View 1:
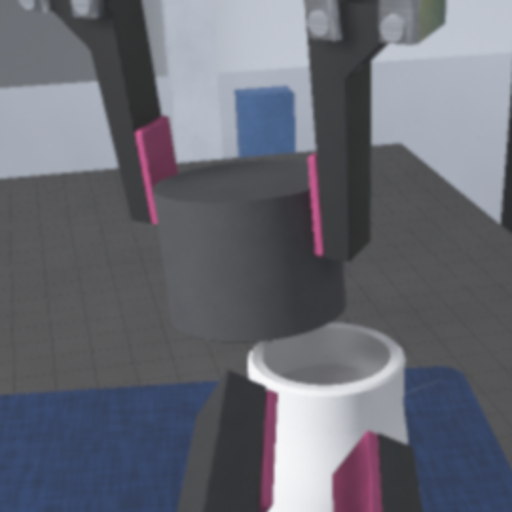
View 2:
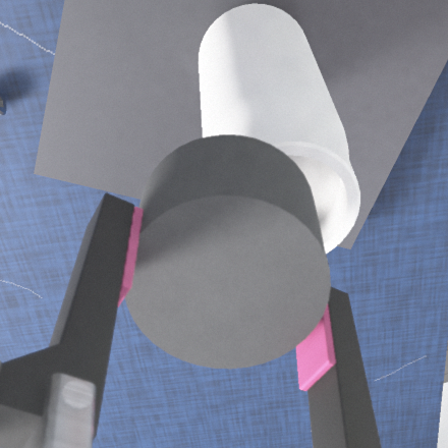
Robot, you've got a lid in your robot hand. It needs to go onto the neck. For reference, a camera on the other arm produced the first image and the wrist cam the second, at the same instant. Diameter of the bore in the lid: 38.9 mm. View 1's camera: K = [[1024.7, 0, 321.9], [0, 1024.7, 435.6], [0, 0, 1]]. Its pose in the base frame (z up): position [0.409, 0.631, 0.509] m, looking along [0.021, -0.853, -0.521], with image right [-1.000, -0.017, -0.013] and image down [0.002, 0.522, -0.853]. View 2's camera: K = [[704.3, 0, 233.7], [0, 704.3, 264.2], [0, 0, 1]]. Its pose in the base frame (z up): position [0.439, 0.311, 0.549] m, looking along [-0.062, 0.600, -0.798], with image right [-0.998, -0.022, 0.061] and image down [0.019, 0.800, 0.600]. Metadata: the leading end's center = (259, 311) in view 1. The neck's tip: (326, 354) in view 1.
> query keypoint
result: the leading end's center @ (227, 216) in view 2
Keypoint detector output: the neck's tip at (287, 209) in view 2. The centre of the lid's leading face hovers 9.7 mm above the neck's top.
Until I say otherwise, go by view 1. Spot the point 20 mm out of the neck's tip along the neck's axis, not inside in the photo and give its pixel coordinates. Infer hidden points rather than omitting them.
(325, 278)
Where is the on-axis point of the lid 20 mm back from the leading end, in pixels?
(250, 229)
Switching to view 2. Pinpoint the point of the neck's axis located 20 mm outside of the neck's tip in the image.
(298, 254)
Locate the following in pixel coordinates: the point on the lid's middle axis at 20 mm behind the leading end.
(227, 259)
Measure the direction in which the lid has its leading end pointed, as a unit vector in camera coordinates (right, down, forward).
[0.00, -0.53, 0.85]
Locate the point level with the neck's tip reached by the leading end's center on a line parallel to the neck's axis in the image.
(225, 195)
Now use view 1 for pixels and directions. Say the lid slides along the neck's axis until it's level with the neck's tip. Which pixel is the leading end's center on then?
(261, 347)
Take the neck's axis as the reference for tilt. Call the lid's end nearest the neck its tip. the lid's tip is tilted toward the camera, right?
yes
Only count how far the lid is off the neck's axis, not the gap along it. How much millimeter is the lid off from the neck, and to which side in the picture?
15.9 mm to the left
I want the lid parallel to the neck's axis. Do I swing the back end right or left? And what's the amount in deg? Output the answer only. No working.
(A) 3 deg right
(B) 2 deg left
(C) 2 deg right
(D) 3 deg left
A
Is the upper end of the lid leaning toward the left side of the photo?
Yes
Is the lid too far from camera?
Yes
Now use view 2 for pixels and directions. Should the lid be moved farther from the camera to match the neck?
Yes
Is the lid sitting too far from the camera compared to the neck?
No
